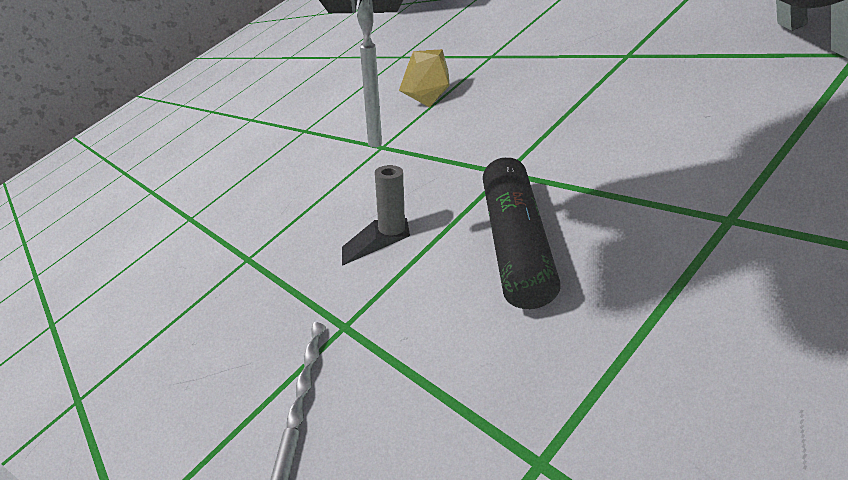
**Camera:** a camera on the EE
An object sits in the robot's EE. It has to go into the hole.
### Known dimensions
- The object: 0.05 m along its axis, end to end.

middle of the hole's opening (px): (388, 171)
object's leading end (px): (375, 144)
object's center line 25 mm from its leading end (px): (366, 32)
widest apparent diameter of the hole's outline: 15 px
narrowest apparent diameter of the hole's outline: 7 px
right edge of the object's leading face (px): (382, 144)
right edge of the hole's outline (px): (396, 171)
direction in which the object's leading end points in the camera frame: [0.02, 0.79, 0.61]
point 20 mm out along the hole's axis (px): (384, 93)
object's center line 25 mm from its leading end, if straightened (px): (367, 30)
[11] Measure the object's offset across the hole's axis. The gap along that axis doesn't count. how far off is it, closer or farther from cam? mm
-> closer, 7.1 mm
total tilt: 3°
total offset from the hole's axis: 7.7 mm
